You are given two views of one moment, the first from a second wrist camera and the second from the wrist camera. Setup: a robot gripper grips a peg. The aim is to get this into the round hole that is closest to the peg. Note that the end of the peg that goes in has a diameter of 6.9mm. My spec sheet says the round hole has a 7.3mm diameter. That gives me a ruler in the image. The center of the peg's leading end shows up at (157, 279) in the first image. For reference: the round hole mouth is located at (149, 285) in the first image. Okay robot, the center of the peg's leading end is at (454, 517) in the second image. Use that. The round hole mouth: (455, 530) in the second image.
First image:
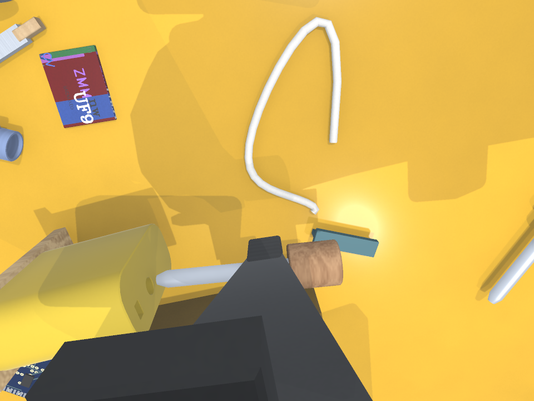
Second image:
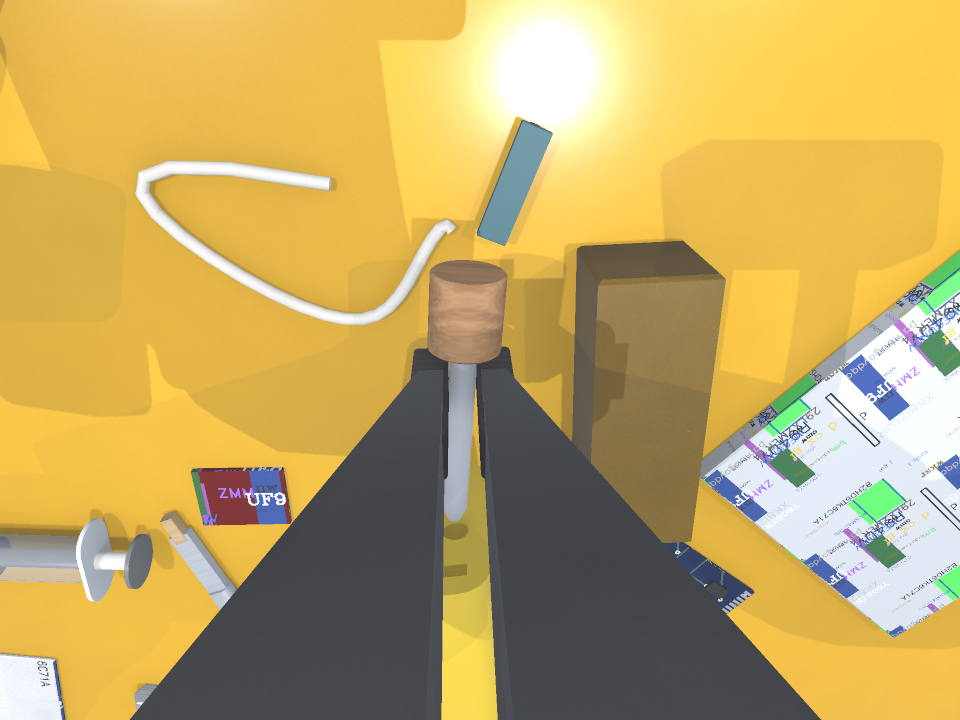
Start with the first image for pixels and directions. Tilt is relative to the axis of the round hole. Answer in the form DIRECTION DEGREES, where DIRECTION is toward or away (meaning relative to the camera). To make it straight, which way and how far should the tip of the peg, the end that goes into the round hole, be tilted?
away 4

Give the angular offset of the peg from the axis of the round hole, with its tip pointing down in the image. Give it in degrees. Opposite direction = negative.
-8

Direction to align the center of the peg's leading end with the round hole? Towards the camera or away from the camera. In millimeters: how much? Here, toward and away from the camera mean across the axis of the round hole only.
towards, 2.7 mm
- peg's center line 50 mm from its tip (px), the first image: (281, 267)
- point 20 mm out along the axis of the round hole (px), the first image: (198, 273)
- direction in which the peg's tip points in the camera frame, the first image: [-1.00, 0.10, -0.01]
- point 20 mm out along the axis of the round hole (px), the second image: (447, 473)
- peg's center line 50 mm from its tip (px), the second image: (463, 359)
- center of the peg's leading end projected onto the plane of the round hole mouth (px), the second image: (455, 523)
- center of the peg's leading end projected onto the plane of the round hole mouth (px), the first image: (151, 281)

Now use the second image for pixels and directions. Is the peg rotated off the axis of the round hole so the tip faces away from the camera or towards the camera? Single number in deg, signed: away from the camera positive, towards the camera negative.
1
